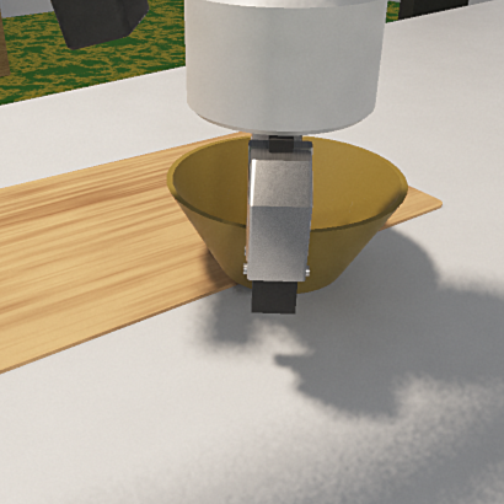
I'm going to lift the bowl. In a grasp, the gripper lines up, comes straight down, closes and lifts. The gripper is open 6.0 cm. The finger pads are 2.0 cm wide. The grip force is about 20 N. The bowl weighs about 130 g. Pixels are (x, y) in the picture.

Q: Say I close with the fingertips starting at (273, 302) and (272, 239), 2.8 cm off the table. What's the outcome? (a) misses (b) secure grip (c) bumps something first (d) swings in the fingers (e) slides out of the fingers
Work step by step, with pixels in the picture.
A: Way in: clear.
The fingers overlap it by 2.7 cm from their tips.
Width at the pads: 2.0 cm
Once gripped, the pads press on it about 15° from head-on.
Weight: about 130 g
Center of mass: (283, 224), 5.7 cm horizontally from the middle of where it's gripped
That's more twist than the pads can resist.
Answer: d
